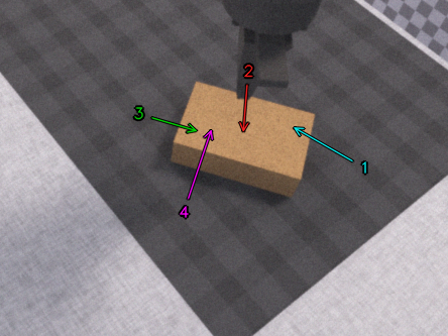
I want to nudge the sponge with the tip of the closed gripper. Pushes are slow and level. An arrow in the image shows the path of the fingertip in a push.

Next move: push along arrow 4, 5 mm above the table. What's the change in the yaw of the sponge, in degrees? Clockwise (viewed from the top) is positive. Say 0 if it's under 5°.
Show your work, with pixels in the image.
The push goes from (188, 198) to (211, 130).
In the image, it goes mostly up.
The center of mass is at (242, 137). Projected to the push's height, it's at (240, 144).
The push's line passes left of the center of mass.
Pushing up, left of the center of mass, turns it clockwise.
Answer: 33
